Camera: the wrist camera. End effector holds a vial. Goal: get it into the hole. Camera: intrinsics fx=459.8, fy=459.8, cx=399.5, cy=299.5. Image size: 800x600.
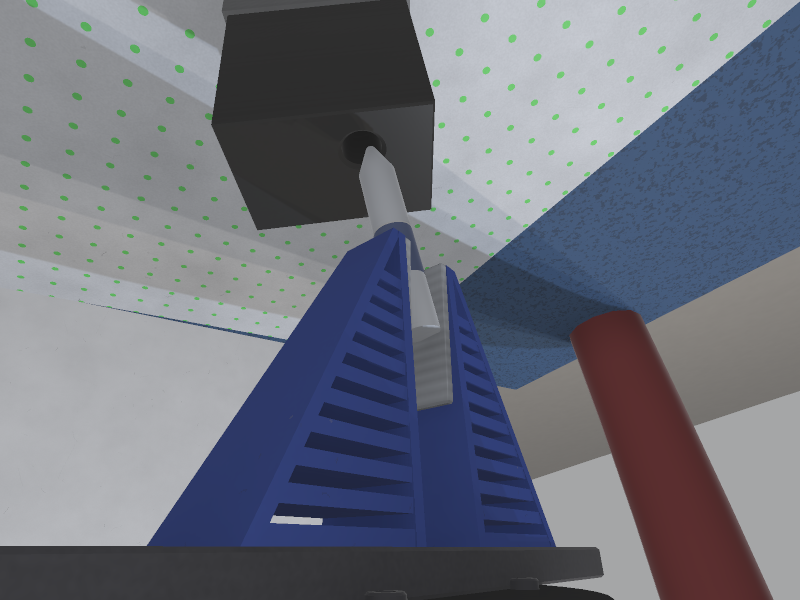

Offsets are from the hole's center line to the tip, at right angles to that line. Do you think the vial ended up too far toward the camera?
Yes
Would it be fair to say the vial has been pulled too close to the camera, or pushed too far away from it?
pulled
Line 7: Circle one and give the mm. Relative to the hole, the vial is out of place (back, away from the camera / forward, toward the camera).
Forward, toward the camera, 1 mm
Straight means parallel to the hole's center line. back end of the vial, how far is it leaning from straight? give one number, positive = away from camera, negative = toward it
+8°
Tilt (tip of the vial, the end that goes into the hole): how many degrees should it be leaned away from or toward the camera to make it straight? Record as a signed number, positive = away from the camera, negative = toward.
8°
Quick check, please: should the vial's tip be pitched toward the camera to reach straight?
No
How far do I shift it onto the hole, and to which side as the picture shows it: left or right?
2 mm to the left
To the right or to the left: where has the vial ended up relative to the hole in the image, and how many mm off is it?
To the right, 2 mm
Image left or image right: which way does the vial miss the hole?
Image right
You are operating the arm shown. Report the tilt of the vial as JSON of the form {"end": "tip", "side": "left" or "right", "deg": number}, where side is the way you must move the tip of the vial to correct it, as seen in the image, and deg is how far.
{"end": "tip", "side": "right", "deg": 5}
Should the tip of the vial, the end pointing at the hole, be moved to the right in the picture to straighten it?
Yes
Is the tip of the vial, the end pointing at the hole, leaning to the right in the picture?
No
